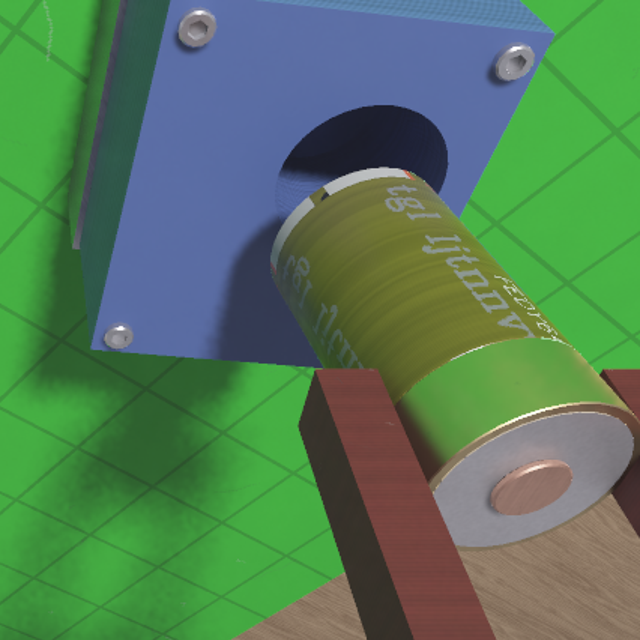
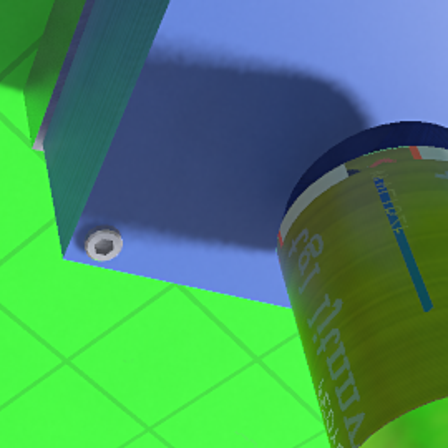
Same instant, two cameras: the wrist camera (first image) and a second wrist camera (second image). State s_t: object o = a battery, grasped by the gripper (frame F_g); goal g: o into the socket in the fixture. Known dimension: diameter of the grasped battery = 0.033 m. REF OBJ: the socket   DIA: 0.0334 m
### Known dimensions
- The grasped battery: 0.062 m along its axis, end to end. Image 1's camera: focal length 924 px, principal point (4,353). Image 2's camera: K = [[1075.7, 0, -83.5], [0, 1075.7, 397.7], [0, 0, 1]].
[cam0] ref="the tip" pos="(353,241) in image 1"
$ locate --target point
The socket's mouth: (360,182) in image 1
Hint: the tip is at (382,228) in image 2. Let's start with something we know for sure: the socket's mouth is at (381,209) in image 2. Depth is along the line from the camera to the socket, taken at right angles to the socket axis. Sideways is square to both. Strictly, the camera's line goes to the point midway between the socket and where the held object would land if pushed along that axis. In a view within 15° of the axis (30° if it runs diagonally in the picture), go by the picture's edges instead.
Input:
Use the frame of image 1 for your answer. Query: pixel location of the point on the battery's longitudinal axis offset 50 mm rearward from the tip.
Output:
(488,429)

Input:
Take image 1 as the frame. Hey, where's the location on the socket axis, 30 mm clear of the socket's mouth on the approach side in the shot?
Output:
(409,273)

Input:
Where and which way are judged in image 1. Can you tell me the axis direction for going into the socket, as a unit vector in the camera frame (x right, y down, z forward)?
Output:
[0.00, -0.67, 0.74]

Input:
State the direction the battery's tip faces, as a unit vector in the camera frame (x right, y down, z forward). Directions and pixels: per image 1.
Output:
[-0.14, -0.67, 0.73]

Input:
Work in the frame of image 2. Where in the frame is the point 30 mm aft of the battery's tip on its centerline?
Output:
(434,367)

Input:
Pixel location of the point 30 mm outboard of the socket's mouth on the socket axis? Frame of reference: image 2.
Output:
(445,316)

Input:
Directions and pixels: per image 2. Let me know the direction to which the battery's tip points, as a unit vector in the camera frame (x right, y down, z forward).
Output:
[0.03, -0.77, 0.64]

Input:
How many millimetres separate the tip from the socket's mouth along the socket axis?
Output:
12.3 mm

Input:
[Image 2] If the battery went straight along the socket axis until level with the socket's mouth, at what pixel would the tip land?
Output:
(358,188)

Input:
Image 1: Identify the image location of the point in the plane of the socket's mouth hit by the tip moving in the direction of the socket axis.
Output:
(336,206)

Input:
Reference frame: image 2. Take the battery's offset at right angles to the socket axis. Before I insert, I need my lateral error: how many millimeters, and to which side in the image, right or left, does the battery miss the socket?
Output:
1.4 mm, left

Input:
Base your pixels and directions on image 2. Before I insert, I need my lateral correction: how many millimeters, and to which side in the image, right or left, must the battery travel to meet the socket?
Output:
1.4 mm, right

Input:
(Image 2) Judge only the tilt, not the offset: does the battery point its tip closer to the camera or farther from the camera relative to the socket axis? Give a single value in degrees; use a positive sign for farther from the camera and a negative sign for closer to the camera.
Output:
-5

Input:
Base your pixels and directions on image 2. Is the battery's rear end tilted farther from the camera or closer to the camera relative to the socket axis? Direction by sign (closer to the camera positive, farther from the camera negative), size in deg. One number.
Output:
-5

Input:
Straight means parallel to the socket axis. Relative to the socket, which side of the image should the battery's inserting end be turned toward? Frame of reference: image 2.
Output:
Left

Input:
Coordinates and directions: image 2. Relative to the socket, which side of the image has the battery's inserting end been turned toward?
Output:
Right

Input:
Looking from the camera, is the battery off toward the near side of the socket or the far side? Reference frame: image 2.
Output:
Near side
